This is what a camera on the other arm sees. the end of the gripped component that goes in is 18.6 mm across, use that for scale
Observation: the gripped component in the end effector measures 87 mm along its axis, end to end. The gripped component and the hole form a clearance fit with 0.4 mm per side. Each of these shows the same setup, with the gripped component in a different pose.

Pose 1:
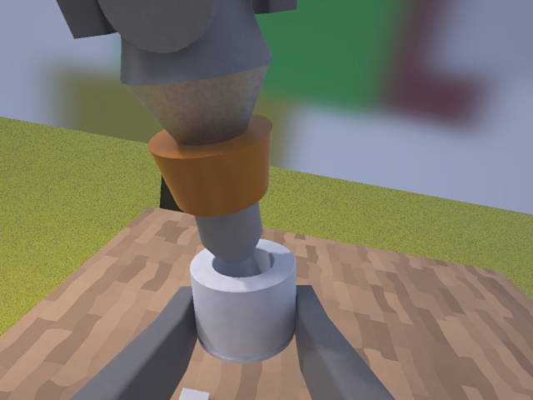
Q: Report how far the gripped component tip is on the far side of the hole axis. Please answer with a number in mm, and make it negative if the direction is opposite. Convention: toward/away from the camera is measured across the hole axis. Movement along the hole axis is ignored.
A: -0.2
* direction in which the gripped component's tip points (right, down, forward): [0.11, 0.86, 0.50]
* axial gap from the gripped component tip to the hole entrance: 3.8 mm

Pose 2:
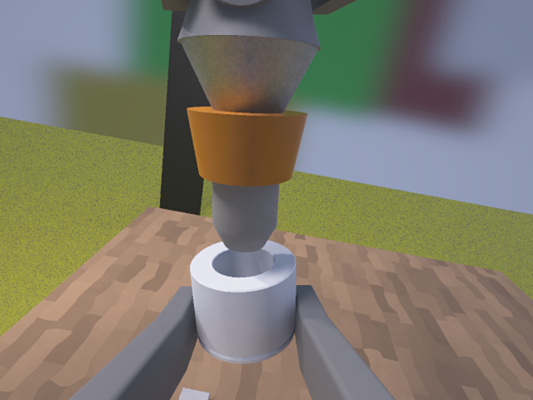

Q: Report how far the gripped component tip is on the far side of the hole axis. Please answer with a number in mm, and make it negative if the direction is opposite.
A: -3.4
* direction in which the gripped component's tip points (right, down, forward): [-0.05, 0.95, 0.31]
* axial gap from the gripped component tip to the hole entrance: 7.6 mm

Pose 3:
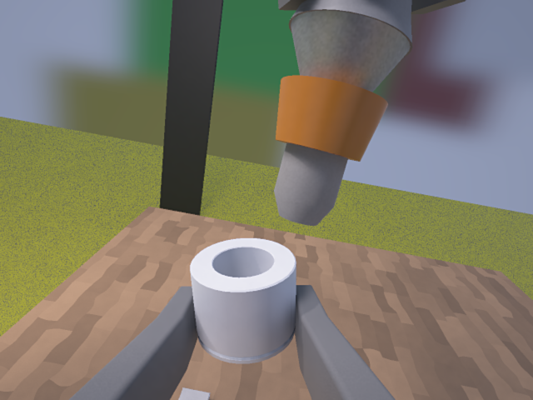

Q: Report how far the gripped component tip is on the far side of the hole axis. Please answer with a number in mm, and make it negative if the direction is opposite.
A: 1.7
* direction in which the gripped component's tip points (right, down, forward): [-0.25, 0.96, 0.15]
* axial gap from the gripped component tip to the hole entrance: 12.9 mm

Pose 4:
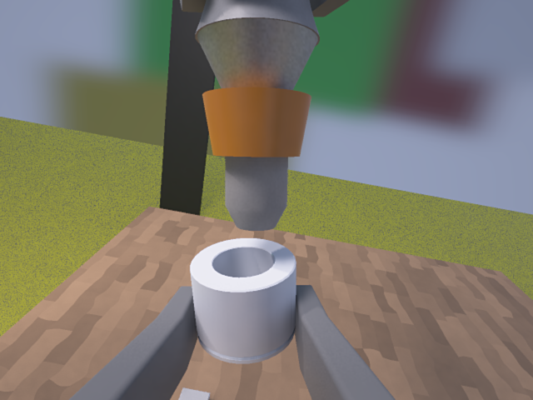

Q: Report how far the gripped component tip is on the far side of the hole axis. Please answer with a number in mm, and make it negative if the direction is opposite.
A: 0.9
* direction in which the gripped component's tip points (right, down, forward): [-0.01, 0.99, 0.16]
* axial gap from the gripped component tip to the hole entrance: 11.1 mm
